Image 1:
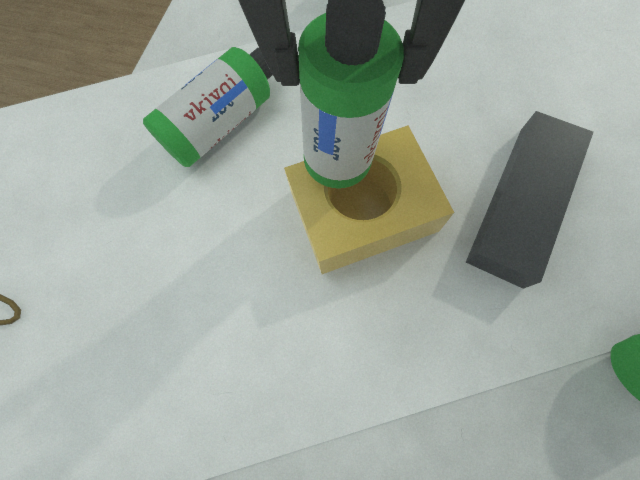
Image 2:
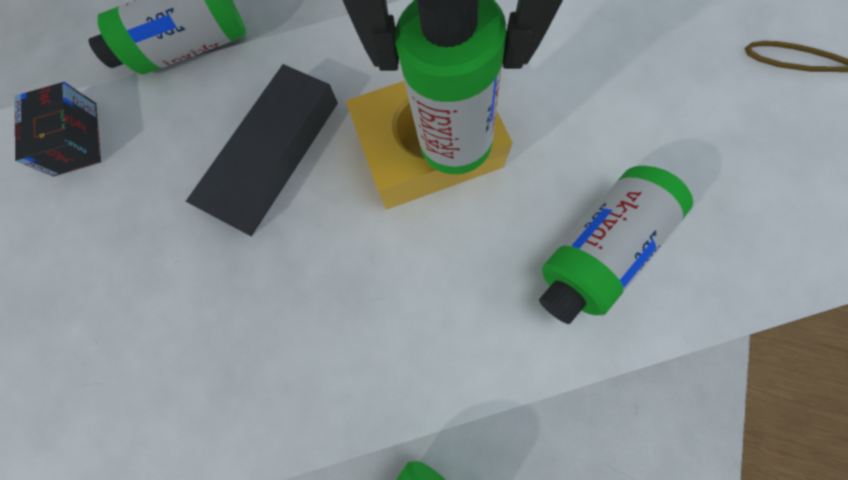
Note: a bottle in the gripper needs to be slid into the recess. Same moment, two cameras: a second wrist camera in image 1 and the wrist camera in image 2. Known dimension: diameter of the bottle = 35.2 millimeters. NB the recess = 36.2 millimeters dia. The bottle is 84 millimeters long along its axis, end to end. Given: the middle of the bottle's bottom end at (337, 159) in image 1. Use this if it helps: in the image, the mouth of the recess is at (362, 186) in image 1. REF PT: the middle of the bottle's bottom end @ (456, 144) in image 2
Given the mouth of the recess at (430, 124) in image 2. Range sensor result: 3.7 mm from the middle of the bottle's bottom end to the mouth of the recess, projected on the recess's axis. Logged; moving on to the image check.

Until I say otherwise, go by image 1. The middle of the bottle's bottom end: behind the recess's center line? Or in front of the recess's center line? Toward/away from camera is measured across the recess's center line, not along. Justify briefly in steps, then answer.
Image 1: lower end at (337, 159), recess at (362, 186)
Image 2: lower end at (456, 144), recess at (430, 124)
Let g be the gap along the axis, d the offset away from image 1's camera, and s the offset to the right in image 1
s ≈ -13.8 mm
In image 1 it looks 12.2 mm out along the axis: 0.46 g + 0.88 d + 0.07 s = 12.2
In image 2 it looks -10.1 mm out along the axis: 0.54 g - 0.84 d + 0.09 s = -10.1
Solving: g = 3.8 mm, d = 13.0 mm
So: behind

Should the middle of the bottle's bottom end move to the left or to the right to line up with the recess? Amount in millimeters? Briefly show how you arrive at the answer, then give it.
Lower end at (337, 159), recess at (362, 186)
Gap along the axis ≈ 3.7 mm
Pushed straight in, it lands at (337, 163)
Its miss has a component of 26.2 px to the left
Scale that way ≈ 1.91 px/mm
Offset = 26.2 / 1.91 = 13.7 mm
So: right, 13.7 mm
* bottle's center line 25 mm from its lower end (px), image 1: (341, 130)
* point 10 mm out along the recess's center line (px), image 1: (363, 176)
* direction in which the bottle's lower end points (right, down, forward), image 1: [-0.03, 0.29, 0.96]
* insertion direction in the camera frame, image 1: [0.04, 0.30, 0.95]
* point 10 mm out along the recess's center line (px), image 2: (430, 112)
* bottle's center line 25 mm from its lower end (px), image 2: (454, 113)
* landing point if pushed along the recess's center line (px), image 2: (456, 147)

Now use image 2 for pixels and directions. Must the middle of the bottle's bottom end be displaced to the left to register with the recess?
yes
